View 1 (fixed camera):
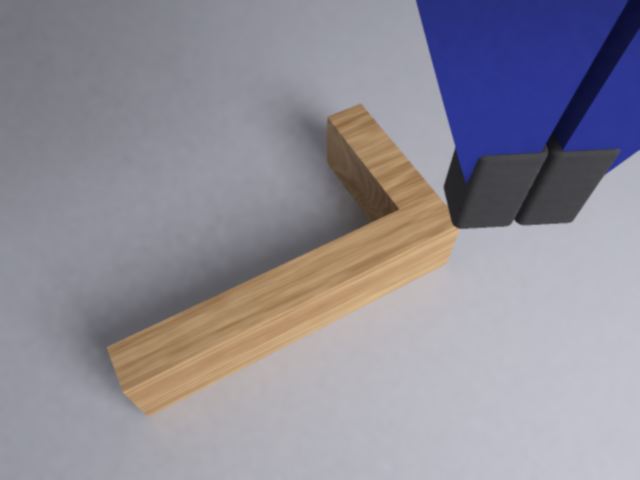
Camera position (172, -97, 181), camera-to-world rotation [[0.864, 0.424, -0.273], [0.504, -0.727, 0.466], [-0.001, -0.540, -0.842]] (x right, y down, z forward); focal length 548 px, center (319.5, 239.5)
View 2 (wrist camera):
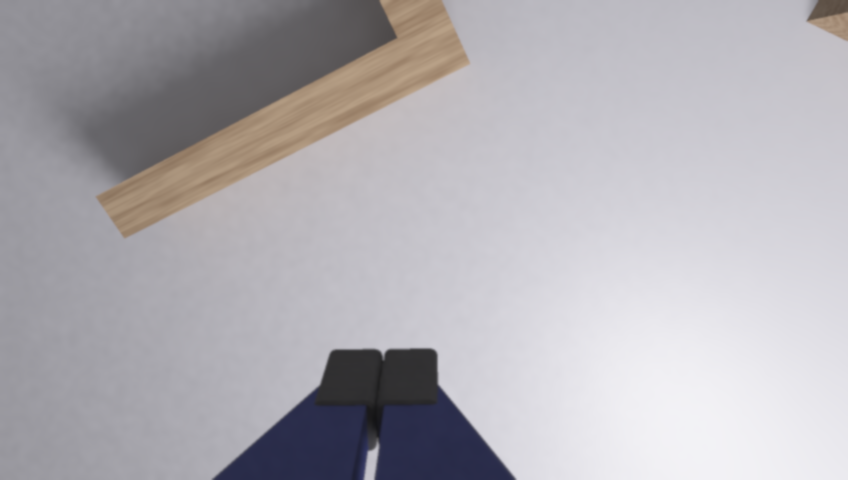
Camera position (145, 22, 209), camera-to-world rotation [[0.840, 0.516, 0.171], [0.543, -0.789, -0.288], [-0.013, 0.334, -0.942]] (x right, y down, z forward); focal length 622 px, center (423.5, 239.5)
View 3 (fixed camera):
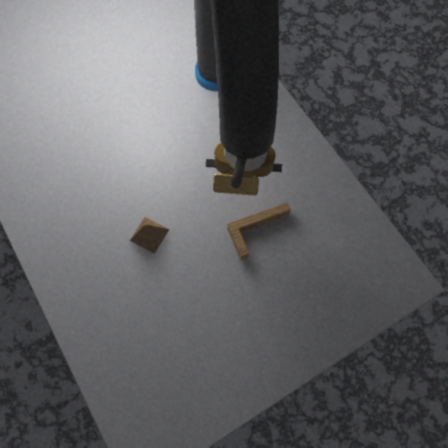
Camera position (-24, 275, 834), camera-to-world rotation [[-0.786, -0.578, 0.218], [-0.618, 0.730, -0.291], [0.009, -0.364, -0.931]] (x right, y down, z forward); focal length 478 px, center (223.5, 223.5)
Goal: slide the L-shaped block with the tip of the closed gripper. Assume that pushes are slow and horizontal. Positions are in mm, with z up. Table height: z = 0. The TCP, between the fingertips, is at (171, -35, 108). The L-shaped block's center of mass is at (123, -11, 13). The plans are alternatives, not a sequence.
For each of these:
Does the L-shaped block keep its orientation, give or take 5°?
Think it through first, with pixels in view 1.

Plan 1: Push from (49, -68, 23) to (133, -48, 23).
Center of mass: (323, 259)
Path: (40, 277) to (292, 349)
Looking along the push, its line passes 39 mm right of the center of mass.
Pushing on the right turns it counterclockwise.
Answer: No

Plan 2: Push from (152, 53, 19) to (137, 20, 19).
Center of mass: (323, 259)
Path: (472, 162) to (399, 205)
The line of the push goes through the center of mass.
That leaves almost no lever to turn it.
Answer: Yes
